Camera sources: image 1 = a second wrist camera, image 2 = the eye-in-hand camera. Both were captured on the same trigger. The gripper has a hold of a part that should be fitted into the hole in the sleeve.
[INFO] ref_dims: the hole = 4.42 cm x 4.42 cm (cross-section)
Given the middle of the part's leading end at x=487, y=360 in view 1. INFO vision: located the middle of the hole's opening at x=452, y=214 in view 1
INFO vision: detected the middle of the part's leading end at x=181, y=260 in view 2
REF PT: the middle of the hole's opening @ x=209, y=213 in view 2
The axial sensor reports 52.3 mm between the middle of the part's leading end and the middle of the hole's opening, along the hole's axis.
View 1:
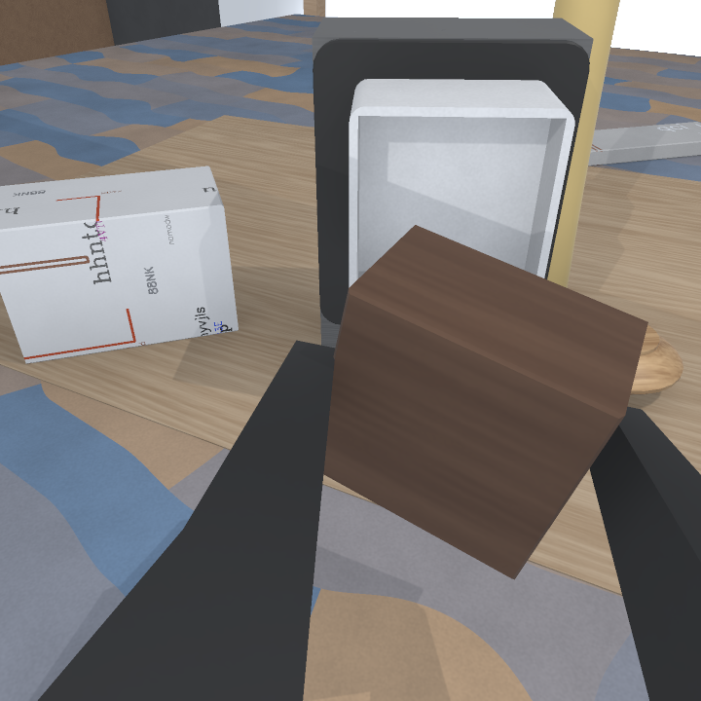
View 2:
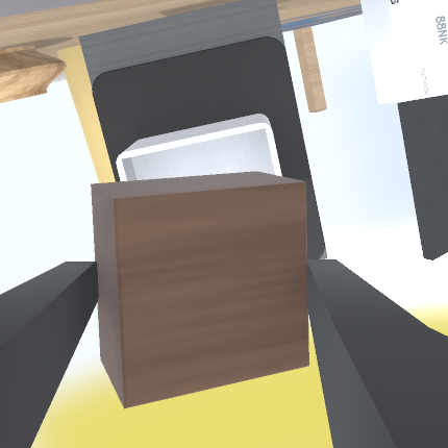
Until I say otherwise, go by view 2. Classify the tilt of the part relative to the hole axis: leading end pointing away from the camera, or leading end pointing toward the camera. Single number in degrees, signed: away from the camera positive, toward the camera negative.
12
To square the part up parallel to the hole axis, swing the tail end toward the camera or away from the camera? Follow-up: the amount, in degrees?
12° away
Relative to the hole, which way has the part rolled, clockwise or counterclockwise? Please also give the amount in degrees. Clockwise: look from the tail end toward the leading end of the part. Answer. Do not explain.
12° clockwise
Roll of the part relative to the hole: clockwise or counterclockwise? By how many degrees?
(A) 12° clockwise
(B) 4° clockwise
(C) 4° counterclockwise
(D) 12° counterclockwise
A
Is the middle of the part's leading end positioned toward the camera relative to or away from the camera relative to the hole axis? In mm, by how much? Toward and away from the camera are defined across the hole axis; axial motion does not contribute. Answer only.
2.7 mm toward
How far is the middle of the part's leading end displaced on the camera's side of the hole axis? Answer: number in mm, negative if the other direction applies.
2.7
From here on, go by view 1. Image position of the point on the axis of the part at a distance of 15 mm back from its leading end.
x=457, y=411
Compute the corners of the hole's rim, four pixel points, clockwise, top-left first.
x=358, y=115, x=566, y=118, x=532, y=298, x=356, y=294
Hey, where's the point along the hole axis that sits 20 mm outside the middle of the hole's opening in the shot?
x=459, y=252
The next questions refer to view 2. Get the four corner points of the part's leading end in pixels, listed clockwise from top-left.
x=92, y=185, x=254, y=173, x=258, y=326, x=102, y=356
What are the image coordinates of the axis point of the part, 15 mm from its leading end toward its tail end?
x=204, y=278
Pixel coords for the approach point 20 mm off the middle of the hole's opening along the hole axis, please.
x=205, y=232
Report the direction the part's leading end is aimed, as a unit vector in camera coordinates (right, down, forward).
[-0.41, -0.08, 0.91]
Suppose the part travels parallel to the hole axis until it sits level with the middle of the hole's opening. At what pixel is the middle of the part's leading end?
x=199, y=202
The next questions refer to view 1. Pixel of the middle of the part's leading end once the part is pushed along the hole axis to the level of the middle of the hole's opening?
x=459, y=231
